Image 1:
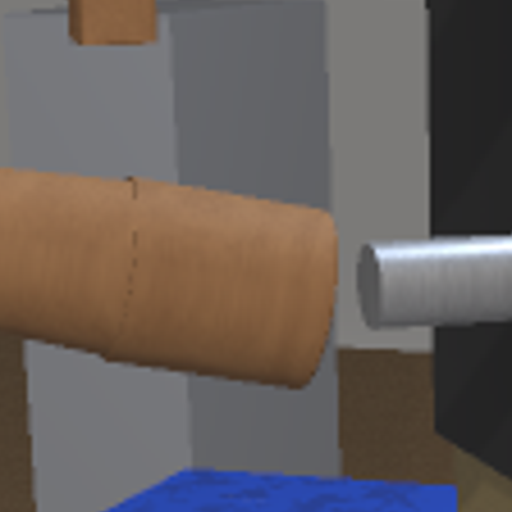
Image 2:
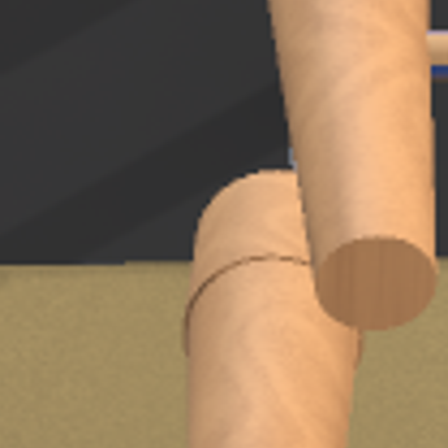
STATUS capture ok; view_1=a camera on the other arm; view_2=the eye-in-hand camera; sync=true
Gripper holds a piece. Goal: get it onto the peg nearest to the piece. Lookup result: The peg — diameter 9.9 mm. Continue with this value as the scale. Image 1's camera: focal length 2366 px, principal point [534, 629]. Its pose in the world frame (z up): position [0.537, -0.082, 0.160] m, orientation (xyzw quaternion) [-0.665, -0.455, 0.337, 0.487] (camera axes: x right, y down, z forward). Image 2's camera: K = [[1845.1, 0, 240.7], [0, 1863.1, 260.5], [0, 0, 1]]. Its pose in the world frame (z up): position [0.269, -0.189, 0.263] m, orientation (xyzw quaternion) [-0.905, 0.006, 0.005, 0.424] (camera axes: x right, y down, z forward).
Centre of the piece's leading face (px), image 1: [312, 300]
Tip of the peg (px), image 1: [369, 286]
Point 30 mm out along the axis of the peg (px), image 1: [107, 303]
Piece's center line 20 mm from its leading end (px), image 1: [142, 273]
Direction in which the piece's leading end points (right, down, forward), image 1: [0.93, 0.11, 0.35]
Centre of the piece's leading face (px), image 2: [279, 246]
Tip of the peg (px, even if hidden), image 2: [332, 206]
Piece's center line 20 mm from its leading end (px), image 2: [274, 324]
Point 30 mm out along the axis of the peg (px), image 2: [344, 368]
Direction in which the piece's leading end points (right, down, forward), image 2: [0.05, -0.46, 0.89]
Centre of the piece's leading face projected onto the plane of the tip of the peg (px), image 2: [278, 222]
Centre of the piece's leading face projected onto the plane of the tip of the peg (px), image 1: [352, 298]

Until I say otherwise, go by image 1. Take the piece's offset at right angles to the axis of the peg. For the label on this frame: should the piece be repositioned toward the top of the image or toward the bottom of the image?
Top

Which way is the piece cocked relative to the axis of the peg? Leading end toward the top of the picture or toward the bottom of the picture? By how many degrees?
12.6° down

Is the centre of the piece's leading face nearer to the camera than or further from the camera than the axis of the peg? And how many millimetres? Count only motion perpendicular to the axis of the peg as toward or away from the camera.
7.2 mm further

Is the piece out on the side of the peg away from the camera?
Yes

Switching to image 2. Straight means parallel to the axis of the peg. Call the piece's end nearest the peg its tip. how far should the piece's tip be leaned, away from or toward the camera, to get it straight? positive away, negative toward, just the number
-12.4°
